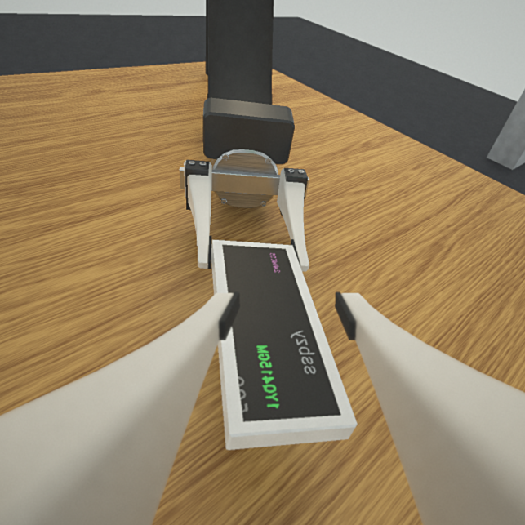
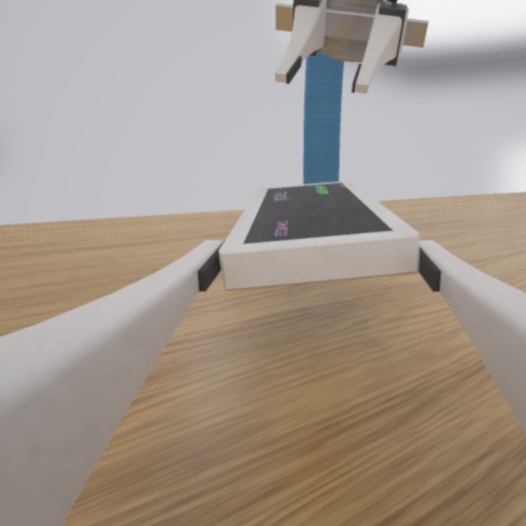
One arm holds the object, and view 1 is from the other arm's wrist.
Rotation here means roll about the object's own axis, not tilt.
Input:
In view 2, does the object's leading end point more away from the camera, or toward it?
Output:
Away
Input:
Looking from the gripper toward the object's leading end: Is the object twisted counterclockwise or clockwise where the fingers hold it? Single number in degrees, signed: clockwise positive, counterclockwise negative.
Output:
-4
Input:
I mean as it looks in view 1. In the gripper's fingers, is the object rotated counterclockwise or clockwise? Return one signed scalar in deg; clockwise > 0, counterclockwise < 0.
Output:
4
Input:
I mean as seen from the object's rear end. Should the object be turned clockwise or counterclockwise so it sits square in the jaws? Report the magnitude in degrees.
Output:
Clockwise, 4 degrees
